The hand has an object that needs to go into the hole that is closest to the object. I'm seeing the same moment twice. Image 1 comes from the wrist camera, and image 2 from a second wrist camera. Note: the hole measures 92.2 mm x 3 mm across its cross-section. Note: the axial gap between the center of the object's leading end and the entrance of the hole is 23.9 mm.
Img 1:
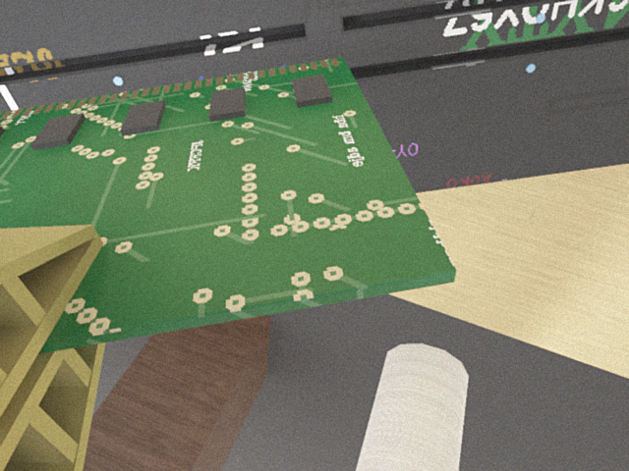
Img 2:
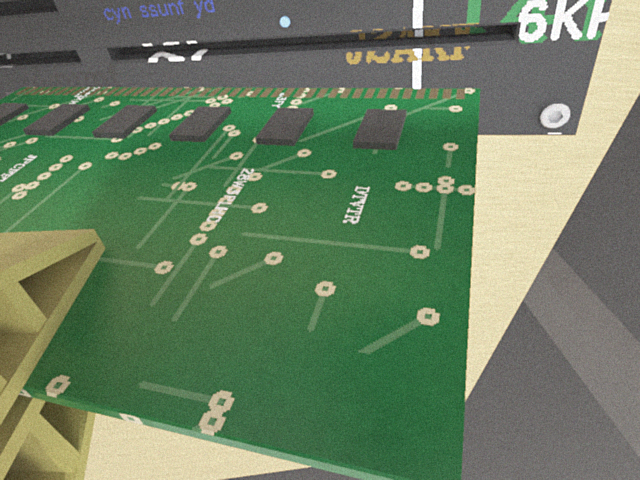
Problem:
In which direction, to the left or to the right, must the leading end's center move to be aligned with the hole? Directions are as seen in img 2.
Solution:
Right
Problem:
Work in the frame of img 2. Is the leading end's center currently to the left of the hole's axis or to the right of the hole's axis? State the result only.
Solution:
Left
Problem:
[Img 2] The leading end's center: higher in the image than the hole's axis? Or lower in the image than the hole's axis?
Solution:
Lower
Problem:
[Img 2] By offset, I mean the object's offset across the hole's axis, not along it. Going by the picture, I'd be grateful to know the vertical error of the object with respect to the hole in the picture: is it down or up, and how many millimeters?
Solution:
Down, 0.7 mm
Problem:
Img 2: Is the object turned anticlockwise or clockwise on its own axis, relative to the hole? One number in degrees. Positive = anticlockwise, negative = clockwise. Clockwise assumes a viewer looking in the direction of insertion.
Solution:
-0.5
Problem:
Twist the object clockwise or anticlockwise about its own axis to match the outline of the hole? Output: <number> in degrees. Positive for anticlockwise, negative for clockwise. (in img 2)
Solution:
+0.5
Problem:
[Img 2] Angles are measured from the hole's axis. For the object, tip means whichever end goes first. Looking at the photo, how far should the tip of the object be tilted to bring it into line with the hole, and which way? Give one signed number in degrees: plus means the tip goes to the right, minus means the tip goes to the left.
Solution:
-3.3°
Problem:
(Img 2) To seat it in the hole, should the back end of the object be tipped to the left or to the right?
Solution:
right
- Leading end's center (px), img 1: [110, 98]
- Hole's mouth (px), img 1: [109, 60]
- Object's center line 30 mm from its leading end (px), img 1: [63, 183]
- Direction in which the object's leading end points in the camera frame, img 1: [-0.13, -0.64, 0.76]
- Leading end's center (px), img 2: [218, 91]
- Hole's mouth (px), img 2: [289, 45]
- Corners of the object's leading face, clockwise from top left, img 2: [32, 86], [465, 87], [464, 97], [36, 93]
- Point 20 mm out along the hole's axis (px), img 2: [260, 82]
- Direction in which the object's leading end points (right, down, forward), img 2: [0.27, -0.65, 0.71]
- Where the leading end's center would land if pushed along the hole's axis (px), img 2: [259, 46]
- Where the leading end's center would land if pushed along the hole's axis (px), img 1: [139, 56]
